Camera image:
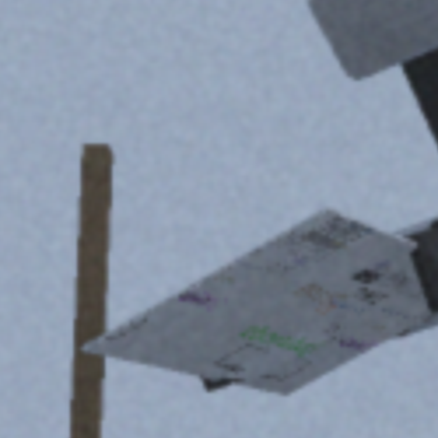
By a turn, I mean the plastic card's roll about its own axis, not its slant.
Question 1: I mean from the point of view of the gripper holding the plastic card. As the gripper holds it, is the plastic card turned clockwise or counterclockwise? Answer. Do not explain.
clockwise
